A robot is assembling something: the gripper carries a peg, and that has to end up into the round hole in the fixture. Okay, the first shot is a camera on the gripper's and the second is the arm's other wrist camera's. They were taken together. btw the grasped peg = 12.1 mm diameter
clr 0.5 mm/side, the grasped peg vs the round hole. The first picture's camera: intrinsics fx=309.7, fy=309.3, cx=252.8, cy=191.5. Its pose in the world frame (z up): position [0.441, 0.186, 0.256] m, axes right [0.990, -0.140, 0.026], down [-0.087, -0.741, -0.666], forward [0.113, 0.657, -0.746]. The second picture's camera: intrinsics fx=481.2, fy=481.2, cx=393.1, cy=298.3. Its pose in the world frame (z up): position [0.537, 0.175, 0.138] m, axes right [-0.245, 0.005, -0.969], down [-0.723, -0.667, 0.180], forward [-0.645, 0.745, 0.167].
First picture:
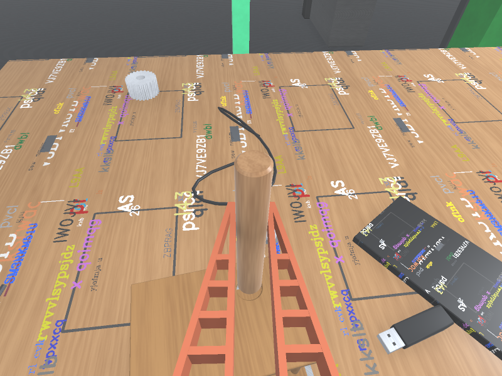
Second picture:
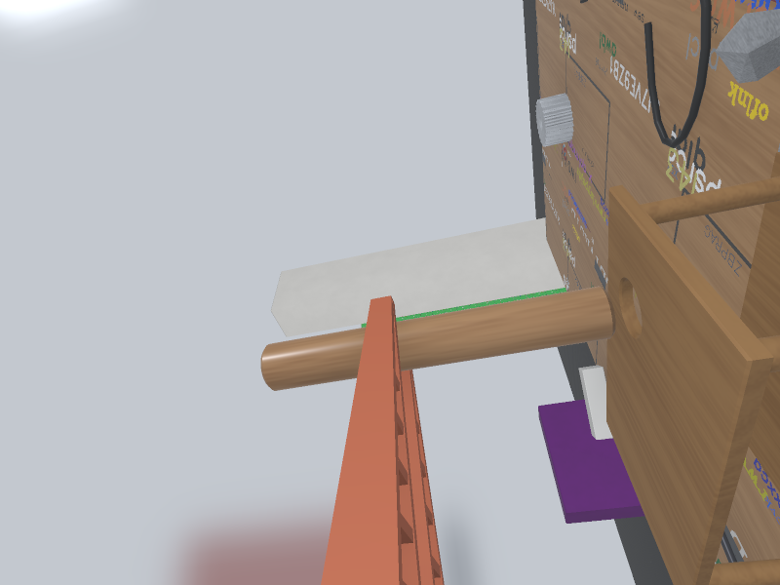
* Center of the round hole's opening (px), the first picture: (249, 287)
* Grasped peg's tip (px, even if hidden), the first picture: (249, 283)
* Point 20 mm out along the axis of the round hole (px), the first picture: (249, 268)
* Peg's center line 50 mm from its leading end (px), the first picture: (251, 224)
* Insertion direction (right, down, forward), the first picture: [-0.03, 0.67, 0.75]
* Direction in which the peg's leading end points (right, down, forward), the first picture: [-0.03, 0.67, 0.74]
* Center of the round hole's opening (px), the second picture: (629, 308)
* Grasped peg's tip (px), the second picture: (608, 311)
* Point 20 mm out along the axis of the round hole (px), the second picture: (539, 323)
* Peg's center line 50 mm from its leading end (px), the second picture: (394, 347)
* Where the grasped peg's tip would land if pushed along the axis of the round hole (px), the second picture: (629, 307)
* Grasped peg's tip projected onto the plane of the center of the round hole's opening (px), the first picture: (249, 287)
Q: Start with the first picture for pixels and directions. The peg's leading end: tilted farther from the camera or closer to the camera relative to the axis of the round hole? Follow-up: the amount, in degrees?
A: 0 deg
